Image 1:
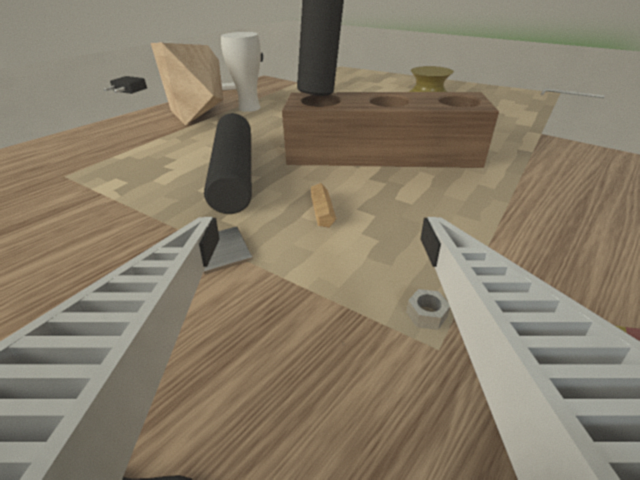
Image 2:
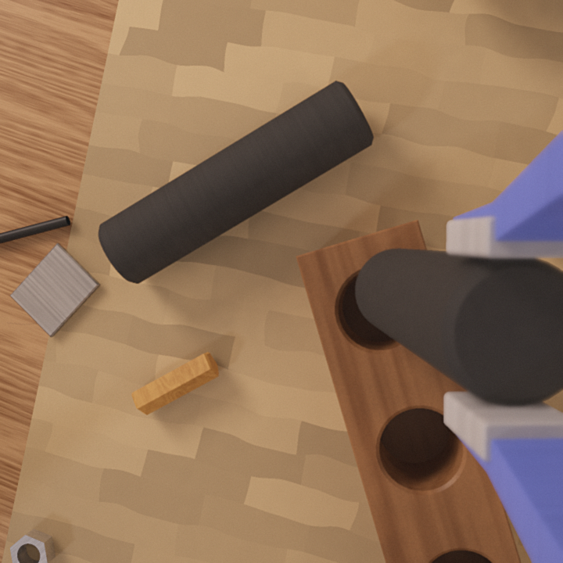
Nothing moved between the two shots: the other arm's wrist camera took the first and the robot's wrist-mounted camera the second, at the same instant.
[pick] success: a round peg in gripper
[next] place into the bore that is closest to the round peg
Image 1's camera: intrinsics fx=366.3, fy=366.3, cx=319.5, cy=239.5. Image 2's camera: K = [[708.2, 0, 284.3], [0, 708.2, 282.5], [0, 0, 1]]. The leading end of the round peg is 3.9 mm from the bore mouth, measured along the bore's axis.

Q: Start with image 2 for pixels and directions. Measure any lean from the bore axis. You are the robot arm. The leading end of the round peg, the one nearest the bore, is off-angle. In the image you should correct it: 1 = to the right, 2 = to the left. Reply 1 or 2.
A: 1

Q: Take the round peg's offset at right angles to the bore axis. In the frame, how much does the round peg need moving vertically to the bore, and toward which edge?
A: 7.2 mm, toward the bottom edge

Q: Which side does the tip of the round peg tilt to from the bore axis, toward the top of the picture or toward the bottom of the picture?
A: up

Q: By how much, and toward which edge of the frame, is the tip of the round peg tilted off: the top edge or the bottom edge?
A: 3.8° toward the top edge
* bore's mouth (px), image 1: [321, 100]
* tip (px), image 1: [315, 92]
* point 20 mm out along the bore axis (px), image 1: [320, 73]
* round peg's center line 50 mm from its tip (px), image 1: [321, 19]
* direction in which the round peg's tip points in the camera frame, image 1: [-0.10, 0.86, 0.49]
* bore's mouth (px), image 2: [379, 309]
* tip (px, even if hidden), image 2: [395, 289]
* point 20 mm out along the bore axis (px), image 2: [380, 311]
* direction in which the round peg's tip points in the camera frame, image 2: [-0.05, -0.06, 1.00]
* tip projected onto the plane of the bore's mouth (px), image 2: [395, 289]
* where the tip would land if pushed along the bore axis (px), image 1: [315, 97]

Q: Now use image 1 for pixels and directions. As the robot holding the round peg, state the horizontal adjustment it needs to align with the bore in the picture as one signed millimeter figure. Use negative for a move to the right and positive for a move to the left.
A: -4.5 mm

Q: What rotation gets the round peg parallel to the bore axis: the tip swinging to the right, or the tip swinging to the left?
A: right
